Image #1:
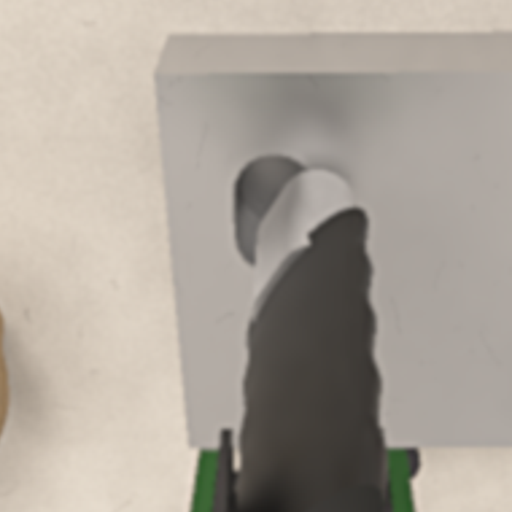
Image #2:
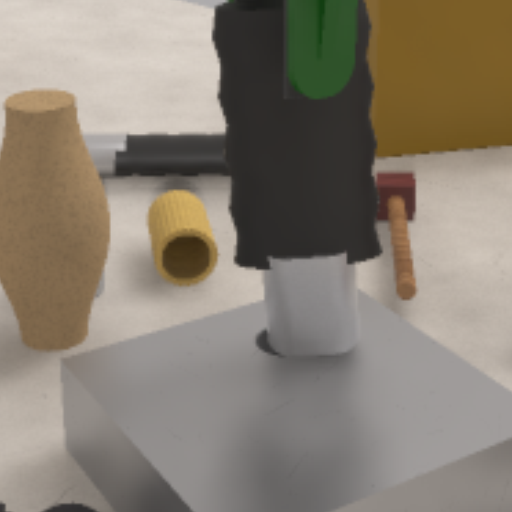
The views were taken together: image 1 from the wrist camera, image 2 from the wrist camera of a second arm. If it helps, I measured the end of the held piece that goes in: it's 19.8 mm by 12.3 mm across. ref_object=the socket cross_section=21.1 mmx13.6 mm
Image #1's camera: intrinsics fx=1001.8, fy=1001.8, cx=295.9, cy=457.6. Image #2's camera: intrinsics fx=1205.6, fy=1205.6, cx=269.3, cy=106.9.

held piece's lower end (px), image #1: (304, 218)
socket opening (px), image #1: (275, 216)
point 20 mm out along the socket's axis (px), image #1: (272, 272)
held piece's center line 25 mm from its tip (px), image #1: (304, 302)
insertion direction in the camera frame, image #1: [0.00, -0.61, 0.79]
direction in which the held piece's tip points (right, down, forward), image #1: [0.01, -0.68, 0.73]
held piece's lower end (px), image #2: (314, 341)
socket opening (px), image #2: (301, 335)
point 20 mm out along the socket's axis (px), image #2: (302, 252)
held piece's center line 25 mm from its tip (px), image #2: (306, 238)
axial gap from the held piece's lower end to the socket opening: 0.9 mm
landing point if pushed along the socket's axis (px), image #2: (314, 344)
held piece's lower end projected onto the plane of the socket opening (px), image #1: (304, 216)

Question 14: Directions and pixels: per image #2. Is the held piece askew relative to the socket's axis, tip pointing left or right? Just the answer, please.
right

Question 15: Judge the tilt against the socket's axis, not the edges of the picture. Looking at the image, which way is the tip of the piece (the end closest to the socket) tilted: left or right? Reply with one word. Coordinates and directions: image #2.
right

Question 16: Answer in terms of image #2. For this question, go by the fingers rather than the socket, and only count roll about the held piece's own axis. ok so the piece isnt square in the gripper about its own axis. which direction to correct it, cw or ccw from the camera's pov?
ccw

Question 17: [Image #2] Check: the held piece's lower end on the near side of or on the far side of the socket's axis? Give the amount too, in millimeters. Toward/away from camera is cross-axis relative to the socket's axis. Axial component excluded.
near side, 4.1 mm

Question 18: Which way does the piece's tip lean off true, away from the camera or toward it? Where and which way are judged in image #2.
Away

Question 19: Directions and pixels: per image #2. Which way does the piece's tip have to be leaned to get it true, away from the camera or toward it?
Toward

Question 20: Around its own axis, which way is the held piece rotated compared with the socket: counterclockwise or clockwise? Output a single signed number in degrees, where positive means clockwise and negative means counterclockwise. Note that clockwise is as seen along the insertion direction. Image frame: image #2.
+32.0

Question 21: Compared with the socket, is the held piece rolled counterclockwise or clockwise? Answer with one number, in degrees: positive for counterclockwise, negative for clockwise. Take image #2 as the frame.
-32.0
